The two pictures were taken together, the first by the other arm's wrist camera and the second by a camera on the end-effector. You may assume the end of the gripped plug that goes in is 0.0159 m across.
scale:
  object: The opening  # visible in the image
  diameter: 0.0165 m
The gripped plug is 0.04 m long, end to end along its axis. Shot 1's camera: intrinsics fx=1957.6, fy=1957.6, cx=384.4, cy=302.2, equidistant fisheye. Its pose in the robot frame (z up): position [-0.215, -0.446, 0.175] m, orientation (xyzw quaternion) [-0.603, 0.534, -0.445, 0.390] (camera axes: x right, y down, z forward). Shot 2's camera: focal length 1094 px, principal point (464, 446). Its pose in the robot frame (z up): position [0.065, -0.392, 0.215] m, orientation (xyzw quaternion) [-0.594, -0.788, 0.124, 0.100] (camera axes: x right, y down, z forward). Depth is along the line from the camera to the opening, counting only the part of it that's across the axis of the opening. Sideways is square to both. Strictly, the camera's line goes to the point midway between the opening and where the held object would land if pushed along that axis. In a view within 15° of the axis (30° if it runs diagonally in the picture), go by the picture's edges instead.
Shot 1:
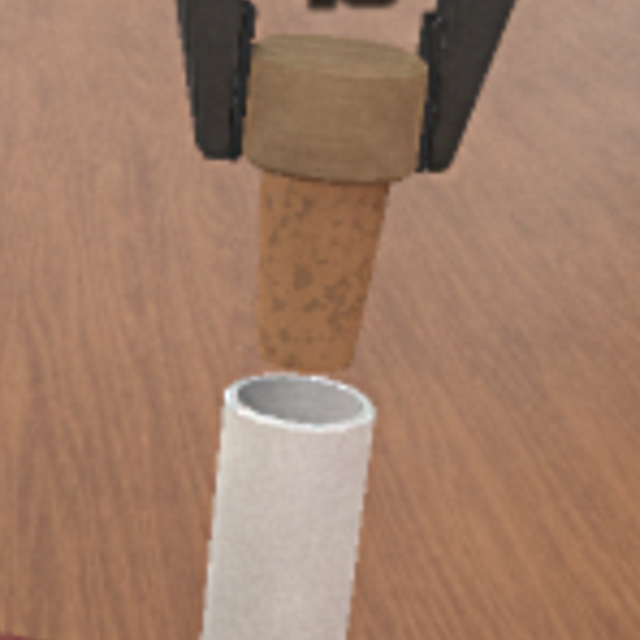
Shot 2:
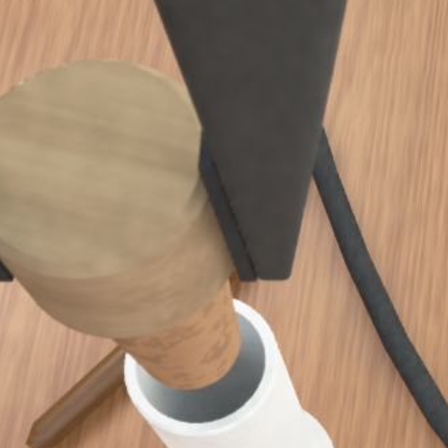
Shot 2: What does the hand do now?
It's lined up and straight, so push it straight in.
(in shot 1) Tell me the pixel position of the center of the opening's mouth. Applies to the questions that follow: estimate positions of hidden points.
(300, 399)
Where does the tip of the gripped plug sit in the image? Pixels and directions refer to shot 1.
(305, 355)
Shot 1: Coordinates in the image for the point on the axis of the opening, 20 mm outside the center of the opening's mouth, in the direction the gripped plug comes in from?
(316, 252)
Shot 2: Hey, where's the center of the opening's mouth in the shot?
(200, 362)
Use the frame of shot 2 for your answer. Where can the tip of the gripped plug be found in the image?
(189, 342)
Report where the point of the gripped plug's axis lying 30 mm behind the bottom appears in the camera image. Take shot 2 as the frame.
(118, 216)
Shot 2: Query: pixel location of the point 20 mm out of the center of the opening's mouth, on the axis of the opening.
(160, 291)
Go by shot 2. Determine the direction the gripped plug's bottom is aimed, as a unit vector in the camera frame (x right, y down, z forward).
[-0.01, 0.31, 0.95]
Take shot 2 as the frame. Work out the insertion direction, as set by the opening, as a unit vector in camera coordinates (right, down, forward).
[-0.01, 0.31, 0.95]
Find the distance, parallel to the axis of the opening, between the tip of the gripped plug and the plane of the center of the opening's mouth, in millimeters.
6 mm
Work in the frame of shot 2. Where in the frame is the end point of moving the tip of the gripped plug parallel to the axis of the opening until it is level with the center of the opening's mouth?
(200, 361)
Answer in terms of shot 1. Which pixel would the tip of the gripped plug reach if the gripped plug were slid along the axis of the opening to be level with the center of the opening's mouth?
(300, 400)
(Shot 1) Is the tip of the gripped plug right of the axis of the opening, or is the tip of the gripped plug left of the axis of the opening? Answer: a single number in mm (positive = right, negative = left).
0
